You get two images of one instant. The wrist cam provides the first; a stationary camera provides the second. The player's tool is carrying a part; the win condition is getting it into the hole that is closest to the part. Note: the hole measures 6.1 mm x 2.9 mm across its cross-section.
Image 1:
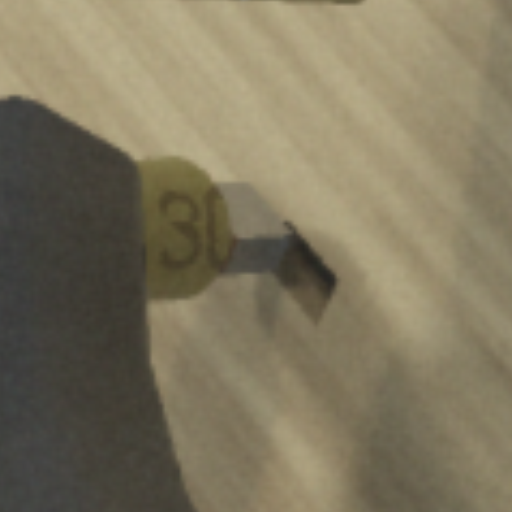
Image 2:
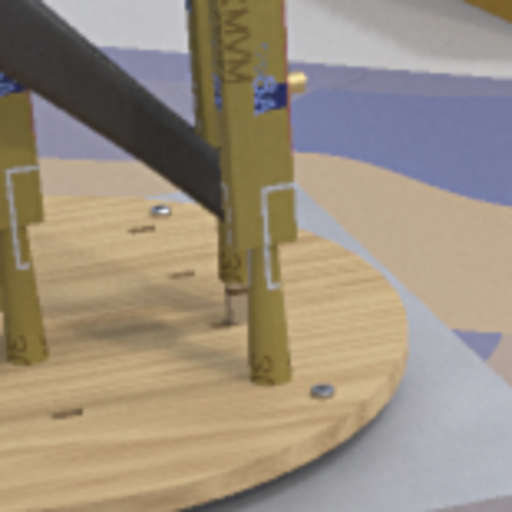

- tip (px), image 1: [261, 222]
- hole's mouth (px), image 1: [298, 268]
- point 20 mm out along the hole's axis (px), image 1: [77, 284]
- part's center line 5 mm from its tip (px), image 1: [207, 226]
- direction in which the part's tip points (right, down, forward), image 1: [0.62, 0.11, 0.78]
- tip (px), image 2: [242, 320]
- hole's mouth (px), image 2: [224, 324]
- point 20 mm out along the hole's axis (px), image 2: [215, 215]
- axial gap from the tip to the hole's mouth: 0.2 mm
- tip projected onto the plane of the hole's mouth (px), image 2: [242, 321]
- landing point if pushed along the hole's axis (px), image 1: [263, 222]
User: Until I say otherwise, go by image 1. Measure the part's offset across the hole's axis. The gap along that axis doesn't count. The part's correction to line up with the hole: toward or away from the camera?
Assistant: Toward
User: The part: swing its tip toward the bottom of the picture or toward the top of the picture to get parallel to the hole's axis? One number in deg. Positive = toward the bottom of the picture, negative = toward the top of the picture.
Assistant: 0
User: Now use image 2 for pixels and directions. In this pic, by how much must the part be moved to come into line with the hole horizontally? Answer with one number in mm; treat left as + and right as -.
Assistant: +3.3 mm
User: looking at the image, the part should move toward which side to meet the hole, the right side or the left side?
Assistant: the left side
